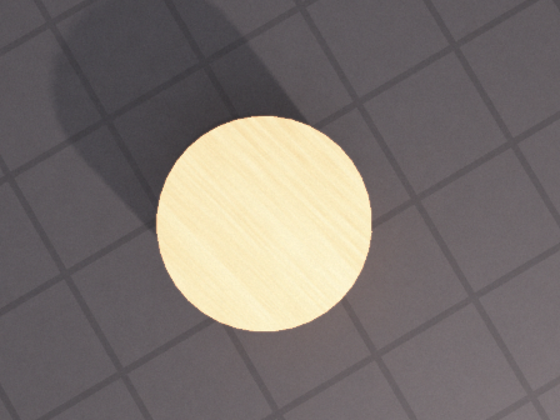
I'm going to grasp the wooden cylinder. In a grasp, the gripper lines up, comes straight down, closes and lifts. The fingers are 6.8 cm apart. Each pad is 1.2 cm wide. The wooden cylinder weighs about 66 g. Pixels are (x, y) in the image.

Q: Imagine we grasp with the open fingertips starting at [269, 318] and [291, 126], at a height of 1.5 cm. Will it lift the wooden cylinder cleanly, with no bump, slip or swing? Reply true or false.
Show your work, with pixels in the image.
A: Way in: a finger hits the wooden cylinder at [291, 119].
Answer: false
